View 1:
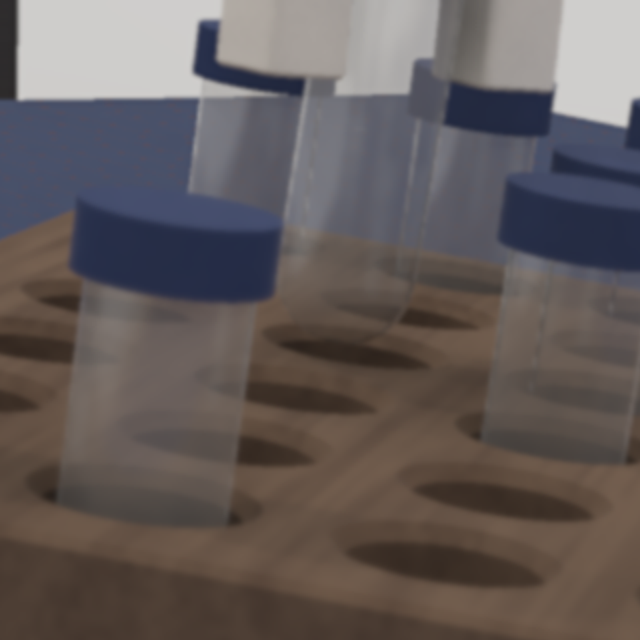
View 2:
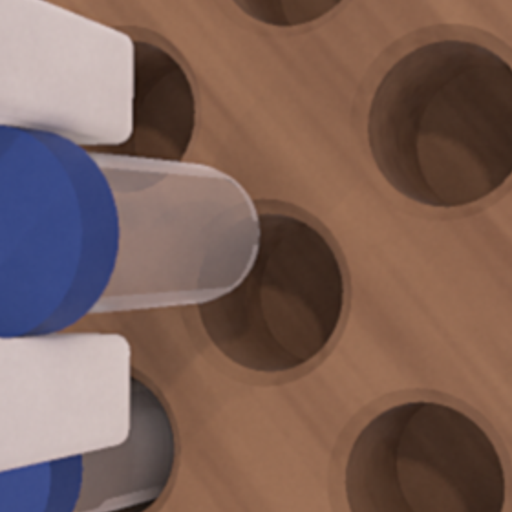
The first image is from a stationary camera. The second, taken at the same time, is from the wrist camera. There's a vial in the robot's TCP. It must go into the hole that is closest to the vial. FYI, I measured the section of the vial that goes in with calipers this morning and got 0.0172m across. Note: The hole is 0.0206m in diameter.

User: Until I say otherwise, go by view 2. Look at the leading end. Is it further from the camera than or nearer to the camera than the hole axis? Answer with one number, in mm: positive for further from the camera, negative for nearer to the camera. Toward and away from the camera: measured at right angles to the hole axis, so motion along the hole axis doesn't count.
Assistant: 5.9

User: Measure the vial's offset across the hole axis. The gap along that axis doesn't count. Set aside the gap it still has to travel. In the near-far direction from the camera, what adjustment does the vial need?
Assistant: Move it nearer the camera.

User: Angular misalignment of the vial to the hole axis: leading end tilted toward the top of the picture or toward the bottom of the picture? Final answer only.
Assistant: Up

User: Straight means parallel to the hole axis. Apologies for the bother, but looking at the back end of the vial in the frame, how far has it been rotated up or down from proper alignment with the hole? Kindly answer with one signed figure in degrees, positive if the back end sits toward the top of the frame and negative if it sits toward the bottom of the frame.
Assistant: -2°
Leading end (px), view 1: [334, 341]
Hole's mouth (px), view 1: [356, 346]
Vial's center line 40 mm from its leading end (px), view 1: [388, 23]
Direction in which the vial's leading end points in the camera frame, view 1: [-0.19, 0.96, 0.22]
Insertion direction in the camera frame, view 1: [-0.17, 0.95, 0.25]
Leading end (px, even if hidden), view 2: [218, 234]
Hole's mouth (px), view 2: [263, 292]
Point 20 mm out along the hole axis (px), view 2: [196, 292]
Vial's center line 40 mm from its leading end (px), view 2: [58, 233]
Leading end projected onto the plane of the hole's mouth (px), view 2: [224, 234]
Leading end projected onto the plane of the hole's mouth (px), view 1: [332, 356]

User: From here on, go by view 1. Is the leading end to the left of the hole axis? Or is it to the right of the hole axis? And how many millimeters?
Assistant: Left, 2.8 mm

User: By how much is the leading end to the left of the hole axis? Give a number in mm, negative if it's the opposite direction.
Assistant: 2.8
